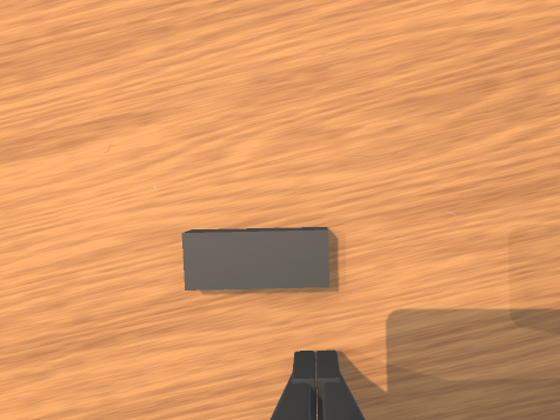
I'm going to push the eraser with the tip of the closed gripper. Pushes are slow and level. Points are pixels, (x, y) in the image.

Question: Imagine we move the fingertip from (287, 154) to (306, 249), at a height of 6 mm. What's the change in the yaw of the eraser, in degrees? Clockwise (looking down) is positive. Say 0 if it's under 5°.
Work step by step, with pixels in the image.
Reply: In the image, it goes mostly down.
The center of mass is at (258, 257).
The push's line passes right of the center of mass.
Pushing down, right of the center of mass, turns it clockwise.
Answer: 28
